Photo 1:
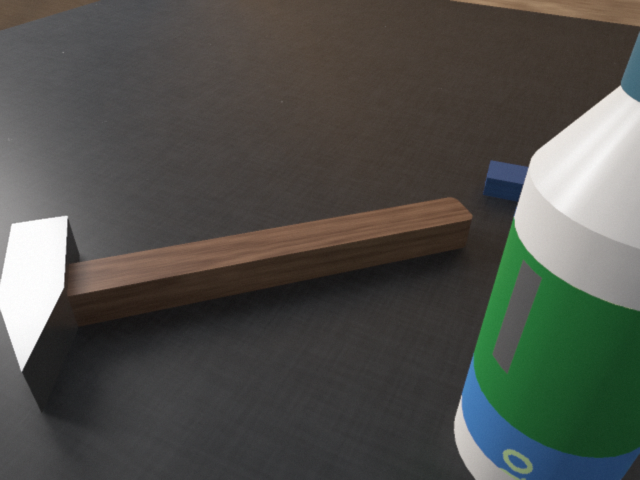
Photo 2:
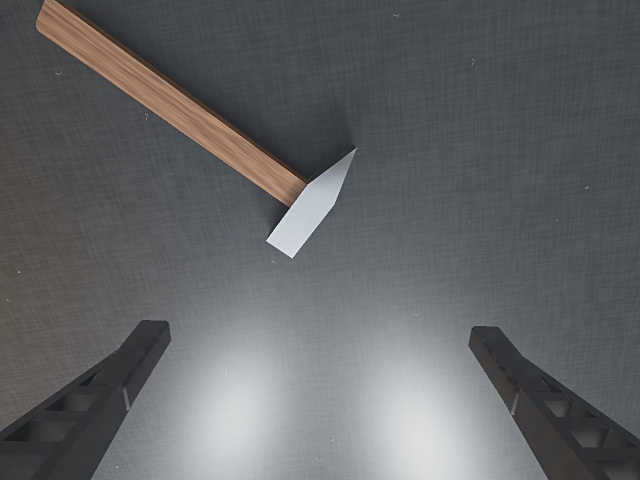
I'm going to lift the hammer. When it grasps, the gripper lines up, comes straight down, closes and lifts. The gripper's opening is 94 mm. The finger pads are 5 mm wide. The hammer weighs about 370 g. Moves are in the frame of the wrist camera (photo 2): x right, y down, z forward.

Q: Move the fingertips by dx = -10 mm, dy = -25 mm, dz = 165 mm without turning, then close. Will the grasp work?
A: No.
